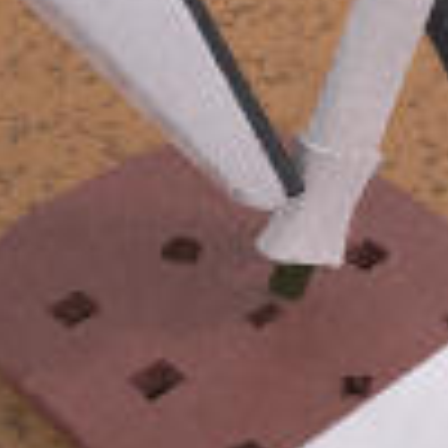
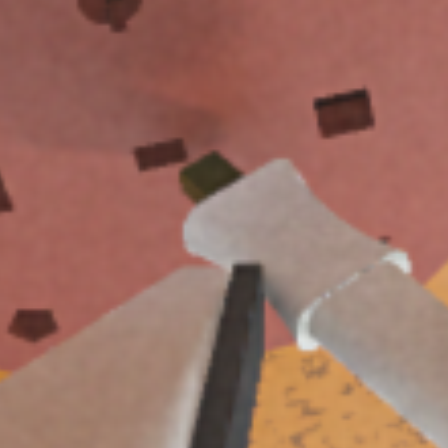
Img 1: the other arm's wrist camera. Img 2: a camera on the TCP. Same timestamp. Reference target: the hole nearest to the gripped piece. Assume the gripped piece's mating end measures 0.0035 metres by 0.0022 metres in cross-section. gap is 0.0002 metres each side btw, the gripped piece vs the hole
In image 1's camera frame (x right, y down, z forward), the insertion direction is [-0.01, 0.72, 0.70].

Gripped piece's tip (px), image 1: (284, 294)
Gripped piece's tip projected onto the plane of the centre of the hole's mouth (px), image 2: (194, 153)
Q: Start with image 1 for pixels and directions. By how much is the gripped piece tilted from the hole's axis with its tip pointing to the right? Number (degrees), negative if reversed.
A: -27
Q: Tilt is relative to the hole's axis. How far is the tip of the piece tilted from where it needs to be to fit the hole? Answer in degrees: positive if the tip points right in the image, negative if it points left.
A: -27°
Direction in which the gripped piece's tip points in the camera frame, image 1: [-0.39, 0.85, 0.34]
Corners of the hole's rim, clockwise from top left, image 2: (131, 148), (182, 137), (189, 160), (139, 172)
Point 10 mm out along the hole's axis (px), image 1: (252, 247)
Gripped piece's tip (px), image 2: (197, 170)
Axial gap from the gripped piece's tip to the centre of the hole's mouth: 2 mm
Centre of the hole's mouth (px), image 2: (160, 154)
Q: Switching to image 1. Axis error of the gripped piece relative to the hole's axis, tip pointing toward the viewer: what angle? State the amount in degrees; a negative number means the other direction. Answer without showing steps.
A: 16
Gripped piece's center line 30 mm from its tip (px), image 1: (376, 49)
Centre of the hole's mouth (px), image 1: (264, 315)
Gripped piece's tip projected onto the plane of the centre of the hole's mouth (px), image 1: (286, 306)
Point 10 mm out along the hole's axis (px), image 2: (173, 248)
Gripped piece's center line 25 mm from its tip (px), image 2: (412, 349)
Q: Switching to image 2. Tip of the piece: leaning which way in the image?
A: Left
